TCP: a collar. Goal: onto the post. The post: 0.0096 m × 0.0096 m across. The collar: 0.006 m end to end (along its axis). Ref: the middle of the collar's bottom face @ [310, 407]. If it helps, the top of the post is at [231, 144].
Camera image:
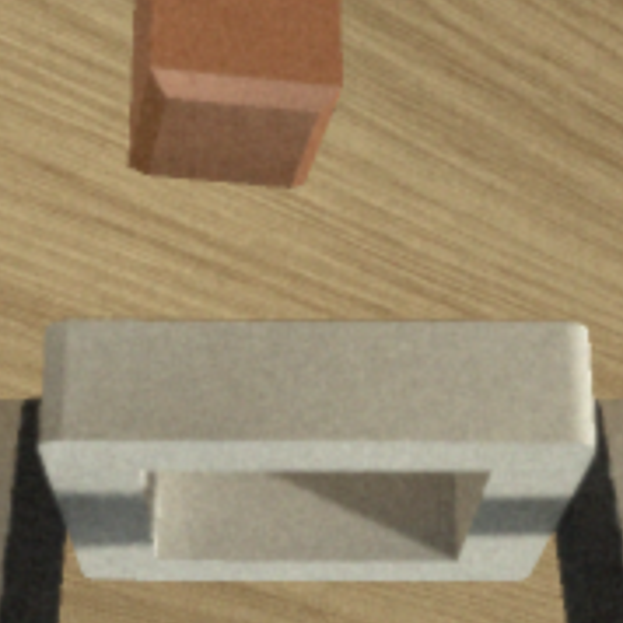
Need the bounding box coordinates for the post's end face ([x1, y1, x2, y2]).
[147, 97, 319, 188]
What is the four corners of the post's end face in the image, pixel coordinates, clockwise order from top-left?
[166, 97], [319, 112], [290, 188], [147, 175]
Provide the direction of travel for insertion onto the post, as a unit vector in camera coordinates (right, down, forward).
[0.00, -0.90, 0.43]
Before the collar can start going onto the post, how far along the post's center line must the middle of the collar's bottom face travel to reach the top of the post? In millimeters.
12.3 mm
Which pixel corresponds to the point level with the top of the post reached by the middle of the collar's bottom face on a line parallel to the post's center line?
[308, 195]
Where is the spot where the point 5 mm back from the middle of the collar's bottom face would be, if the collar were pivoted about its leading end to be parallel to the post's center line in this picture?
[311, 499]
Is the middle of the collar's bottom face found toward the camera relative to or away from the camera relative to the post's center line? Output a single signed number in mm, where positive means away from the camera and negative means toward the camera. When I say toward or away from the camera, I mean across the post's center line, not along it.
5.2
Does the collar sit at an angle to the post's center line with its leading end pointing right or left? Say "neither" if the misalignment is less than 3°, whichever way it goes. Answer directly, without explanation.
neither
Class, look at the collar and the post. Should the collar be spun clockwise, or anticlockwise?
clockwise
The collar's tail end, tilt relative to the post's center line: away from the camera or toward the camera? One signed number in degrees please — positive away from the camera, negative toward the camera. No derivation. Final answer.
4
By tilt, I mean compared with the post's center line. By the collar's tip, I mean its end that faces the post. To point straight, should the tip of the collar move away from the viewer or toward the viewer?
away
